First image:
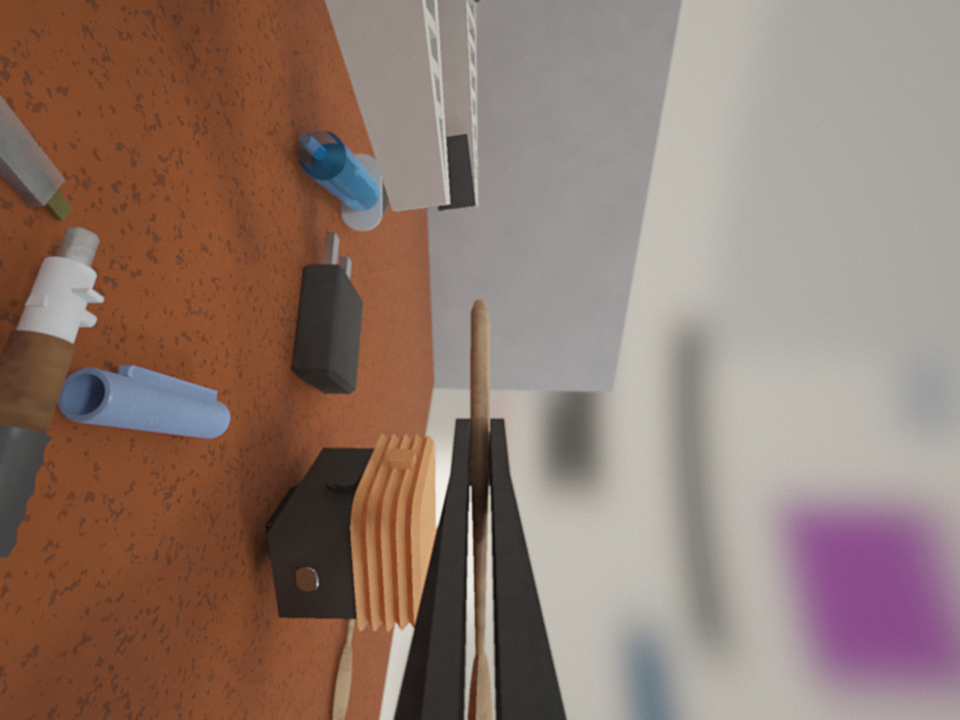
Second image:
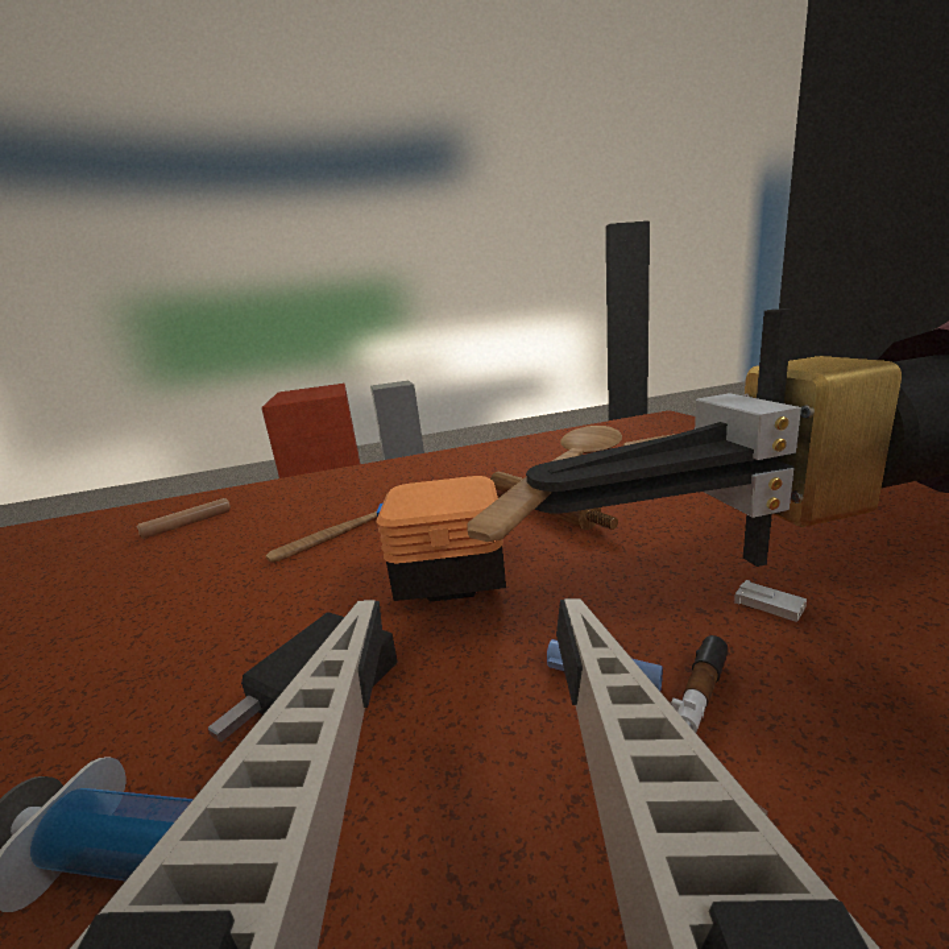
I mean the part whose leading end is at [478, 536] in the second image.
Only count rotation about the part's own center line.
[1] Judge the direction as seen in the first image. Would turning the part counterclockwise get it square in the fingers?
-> No

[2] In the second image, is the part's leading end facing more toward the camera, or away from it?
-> Toward

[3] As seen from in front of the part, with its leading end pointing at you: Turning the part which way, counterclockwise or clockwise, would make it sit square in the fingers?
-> Counterclockwise
